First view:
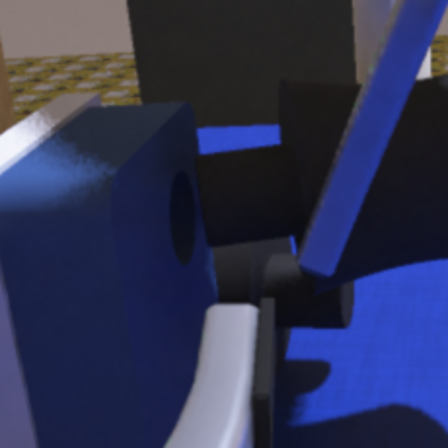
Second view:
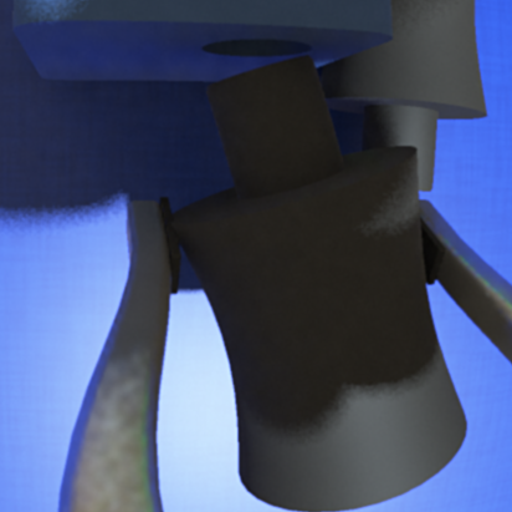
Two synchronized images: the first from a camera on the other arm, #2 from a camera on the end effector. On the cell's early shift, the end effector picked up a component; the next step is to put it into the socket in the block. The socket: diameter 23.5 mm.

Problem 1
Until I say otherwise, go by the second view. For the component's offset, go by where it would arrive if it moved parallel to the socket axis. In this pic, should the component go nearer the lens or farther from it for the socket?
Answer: Farther
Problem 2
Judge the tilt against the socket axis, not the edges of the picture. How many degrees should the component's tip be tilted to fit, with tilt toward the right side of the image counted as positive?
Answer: 17°
